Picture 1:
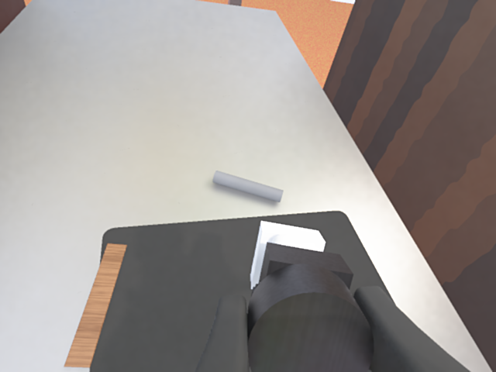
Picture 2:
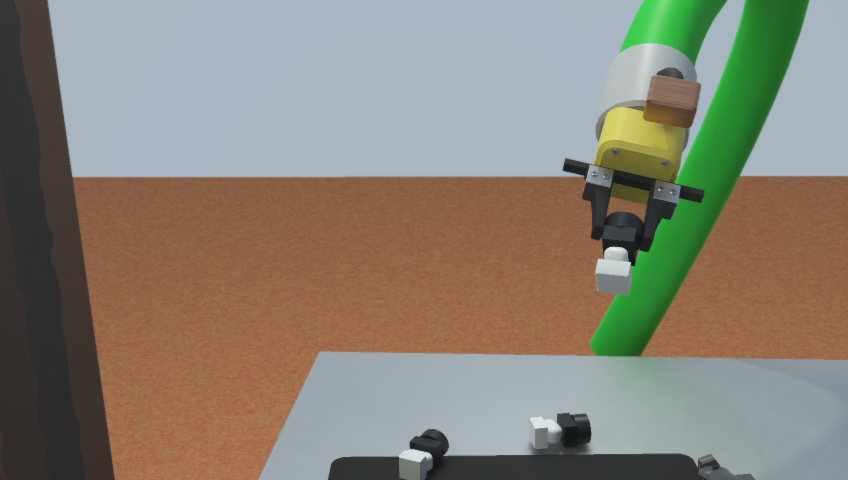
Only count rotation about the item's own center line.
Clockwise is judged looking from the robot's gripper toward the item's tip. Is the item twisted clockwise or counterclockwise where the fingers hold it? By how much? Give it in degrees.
13.9° clockwise
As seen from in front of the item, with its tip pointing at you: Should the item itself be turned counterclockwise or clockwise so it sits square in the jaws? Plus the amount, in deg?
13.9° clockwise
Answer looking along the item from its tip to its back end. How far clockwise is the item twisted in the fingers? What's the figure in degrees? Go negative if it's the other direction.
-13.9
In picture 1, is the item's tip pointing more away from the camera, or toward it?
Away
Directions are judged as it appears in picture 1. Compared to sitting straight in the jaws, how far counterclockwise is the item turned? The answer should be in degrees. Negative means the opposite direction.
-13.9
